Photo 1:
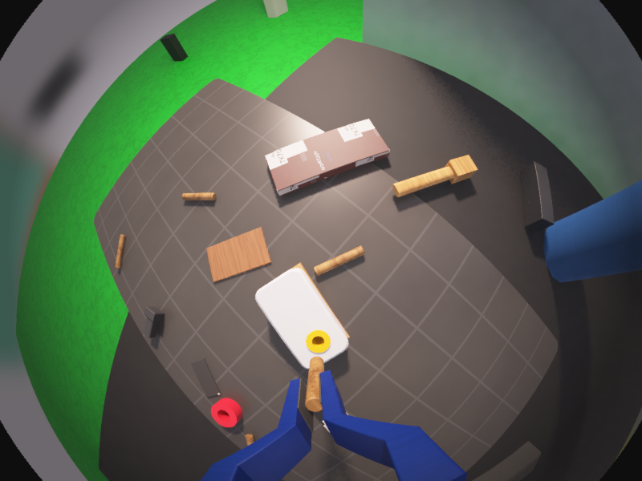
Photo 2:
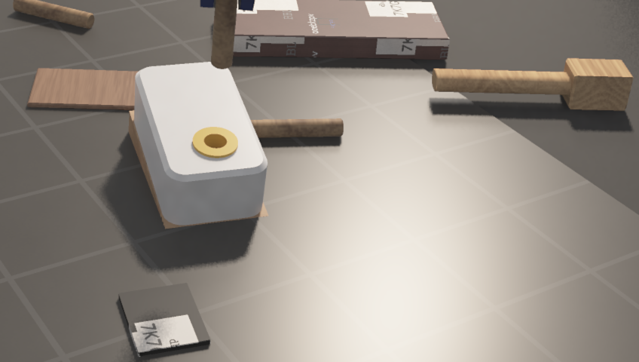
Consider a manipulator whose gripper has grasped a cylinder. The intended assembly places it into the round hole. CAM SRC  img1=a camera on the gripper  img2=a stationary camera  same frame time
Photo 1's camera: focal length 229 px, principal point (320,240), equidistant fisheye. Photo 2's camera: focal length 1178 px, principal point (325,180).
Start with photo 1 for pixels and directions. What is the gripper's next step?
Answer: It's lined up and straight, so push it straight in.
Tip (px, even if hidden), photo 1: (316,362)
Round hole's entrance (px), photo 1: (318,341)
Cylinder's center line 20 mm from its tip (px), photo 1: (316,378)
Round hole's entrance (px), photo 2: (215,141)
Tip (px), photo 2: (221,63)
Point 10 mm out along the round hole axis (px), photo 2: (217,120)
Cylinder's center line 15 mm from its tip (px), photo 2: (224,28)
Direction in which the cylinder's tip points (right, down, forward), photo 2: [-0.12, 0.75, 0.65]
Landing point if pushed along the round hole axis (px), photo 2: (215,140)
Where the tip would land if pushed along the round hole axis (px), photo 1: (317,341)
